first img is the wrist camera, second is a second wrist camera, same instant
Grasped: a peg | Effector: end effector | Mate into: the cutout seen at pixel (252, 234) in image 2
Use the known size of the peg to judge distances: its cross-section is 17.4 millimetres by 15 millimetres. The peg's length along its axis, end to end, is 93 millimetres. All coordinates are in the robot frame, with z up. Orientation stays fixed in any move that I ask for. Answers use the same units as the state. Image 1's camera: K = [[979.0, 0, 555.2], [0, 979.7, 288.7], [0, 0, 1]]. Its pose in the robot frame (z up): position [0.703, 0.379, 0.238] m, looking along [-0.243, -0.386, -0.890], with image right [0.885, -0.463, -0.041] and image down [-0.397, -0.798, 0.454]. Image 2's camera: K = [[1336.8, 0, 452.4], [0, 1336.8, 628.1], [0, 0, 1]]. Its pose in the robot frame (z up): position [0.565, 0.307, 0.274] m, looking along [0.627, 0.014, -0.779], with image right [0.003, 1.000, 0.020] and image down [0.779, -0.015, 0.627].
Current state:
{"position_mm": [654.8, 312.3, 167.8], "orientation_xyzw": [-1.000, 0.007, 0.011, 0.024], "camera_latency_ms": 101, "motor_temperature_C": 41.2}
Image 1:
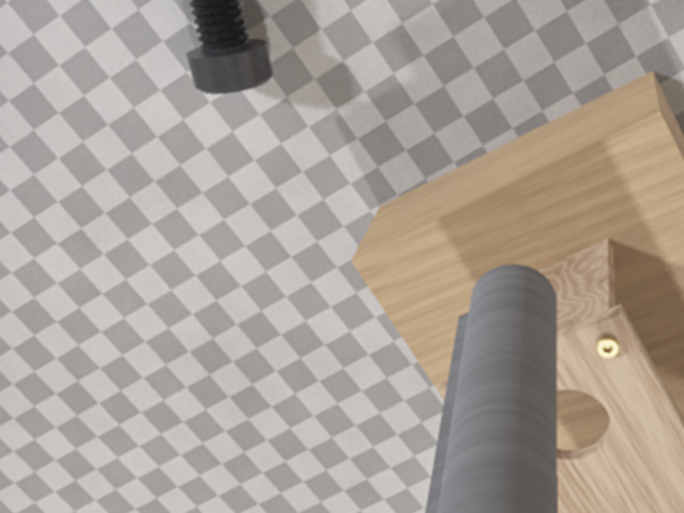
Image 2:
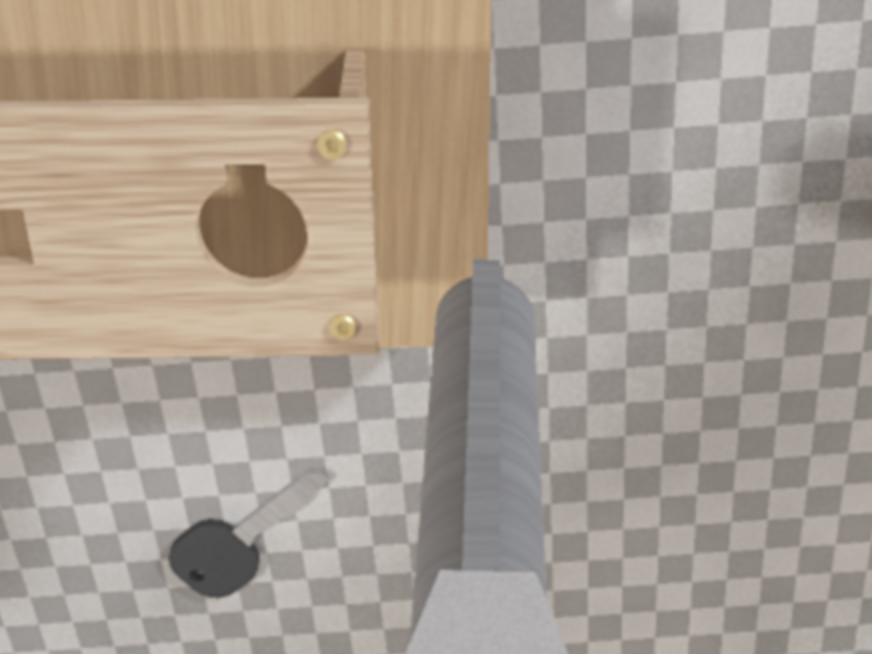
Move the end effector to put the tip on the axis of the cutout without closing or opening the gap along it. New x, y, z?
[646.7, 277.0, 167.8]
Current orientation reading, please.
[-1.000, 0.007, 0.011, 0.024]
